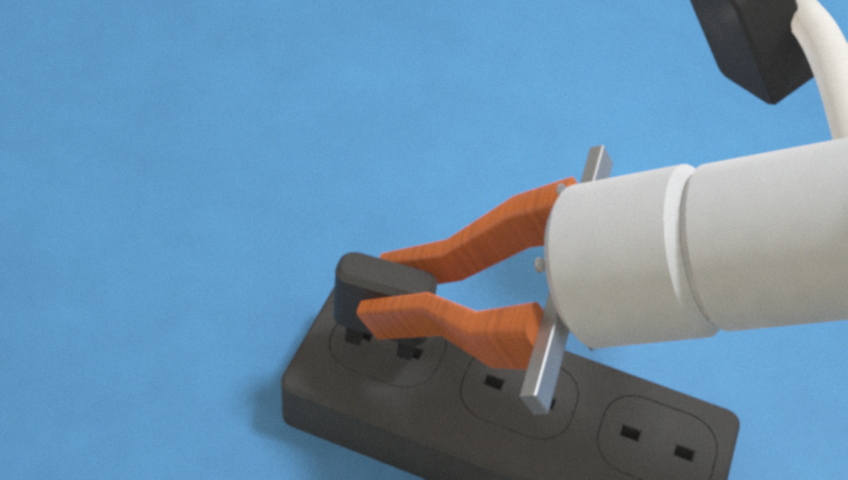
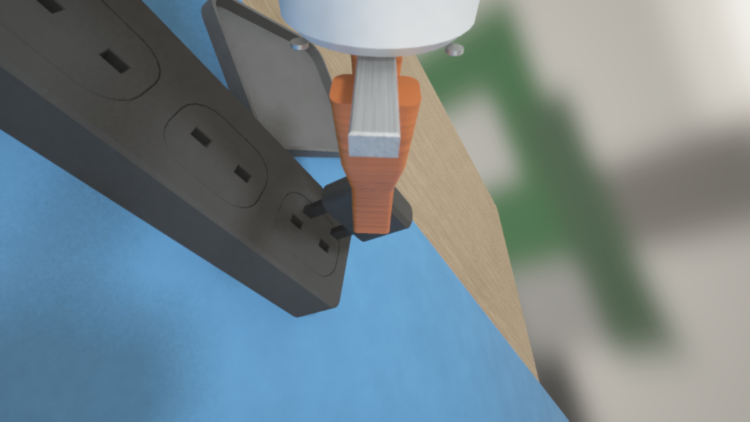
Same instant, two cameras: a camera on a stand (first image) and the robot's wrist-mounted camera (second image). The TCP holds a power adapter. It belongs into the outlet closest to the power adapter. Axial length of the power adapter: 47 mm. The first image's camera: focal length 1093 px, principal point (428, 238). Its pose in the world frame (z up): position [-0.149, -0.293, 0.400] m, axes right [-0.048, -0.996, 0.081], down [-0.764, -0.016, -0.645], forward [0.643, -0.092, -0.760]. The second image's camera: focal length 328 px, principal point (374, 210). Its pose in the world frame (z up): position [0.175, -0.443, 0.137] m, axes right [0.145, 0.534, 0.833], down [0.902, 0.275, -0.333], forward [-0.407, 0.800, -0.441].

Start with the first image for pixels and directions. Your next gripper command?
Swing the power adapter's tail end 2.5° nearer to the camera, pivoting on its tip. Twist it 5.1° clockwise, as seen from its tail end. Shift the power adapter 3.3 mm to the right and 5.8 mm further from the camera. Then guide it straight in.
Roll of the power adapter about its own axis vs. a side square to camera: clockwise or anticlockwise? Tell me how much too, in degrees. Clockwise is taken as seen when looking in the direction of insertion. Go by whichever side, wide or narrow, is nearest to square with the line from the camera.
13.3° clockwise
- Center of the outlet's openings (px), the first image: (387, 342)
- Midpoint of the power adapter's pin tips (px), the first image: (379, 348)
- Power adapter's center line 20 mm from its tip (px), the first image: (382, 317)
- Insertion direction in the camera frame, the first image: [-0.08, 0.64, 0.76]
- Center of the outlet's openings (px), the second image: (311, 234)
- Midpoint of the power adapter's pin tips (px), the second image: (320, 224)
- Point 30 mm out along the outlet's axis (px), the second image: (356, 215)
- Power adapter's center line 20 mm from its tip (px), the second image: (350, 213)
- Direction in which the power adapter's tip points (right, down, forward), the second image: [-0.83, 0.30, 0.47]
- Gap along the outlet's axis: 3.8 mm
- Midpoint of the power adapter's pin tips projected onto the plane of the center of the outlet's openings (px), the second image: (315, 226)
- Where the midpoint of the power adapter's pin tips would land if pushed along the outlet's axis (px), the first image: (378, 353)
